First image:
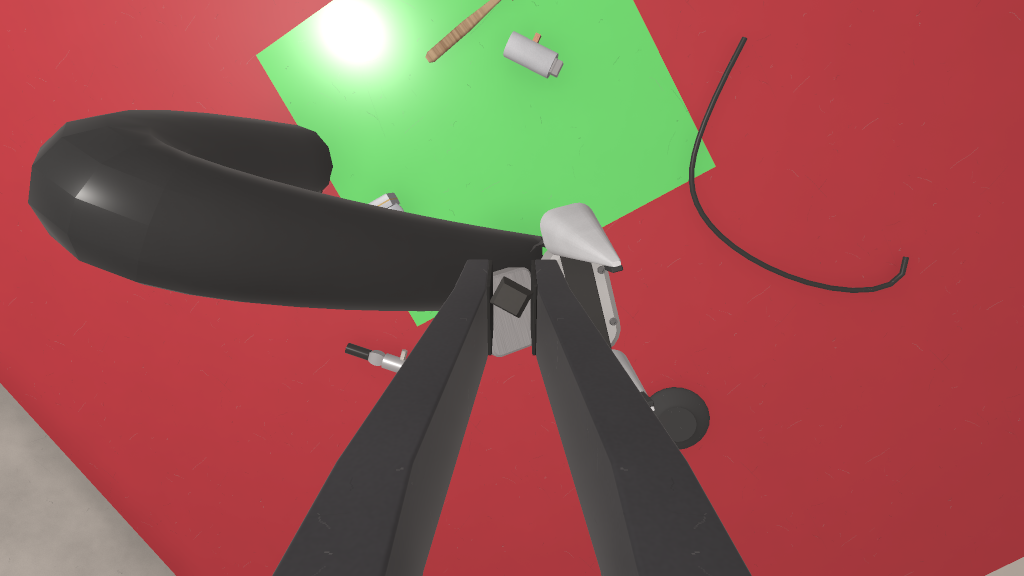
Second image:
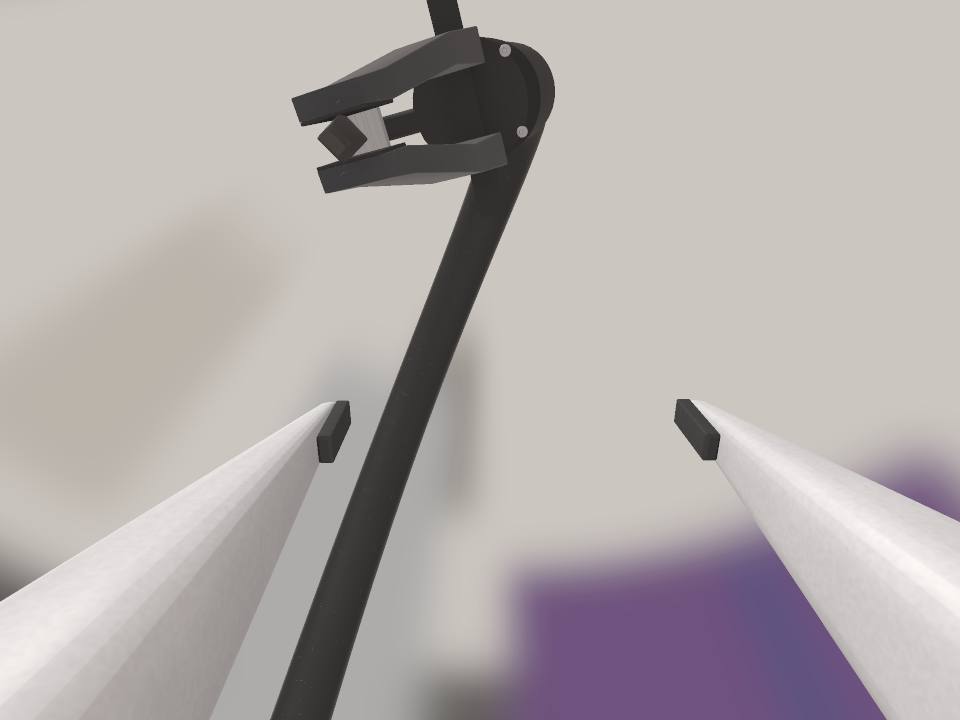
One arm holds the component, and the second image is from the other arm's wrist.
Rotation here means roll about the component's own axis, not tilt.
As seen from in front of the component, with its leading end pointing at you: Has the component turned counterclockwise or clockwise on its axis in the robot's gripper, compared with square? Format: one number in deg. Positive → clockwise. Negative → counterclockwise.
-29
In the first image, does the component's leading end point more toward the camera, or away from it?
away
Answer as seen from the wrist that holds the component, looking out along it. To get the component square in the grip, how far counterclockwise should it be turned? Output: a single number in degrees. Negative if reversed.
29
